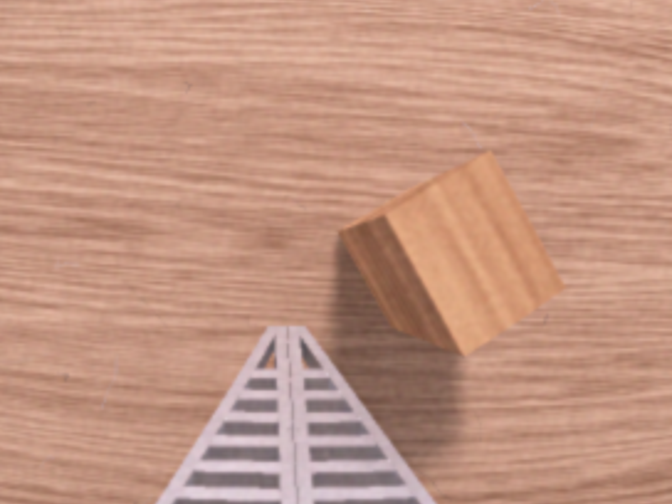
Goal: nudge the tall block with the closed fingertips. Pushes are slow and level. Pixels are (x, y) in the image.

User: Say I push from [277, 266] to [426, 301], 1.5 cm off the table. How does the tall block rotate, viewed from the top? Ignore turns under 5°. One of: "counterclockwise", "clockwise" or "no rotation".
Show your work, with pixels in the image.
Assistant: In the image, it goes mostly right.
The center of mass is at [432, 255]. Projected to the push's height, it's at [415, 256].
The push's line passes below the center of mass.
Pushing right, below the center of mass, turns it counterclockwise.
Answer: counterclockwise
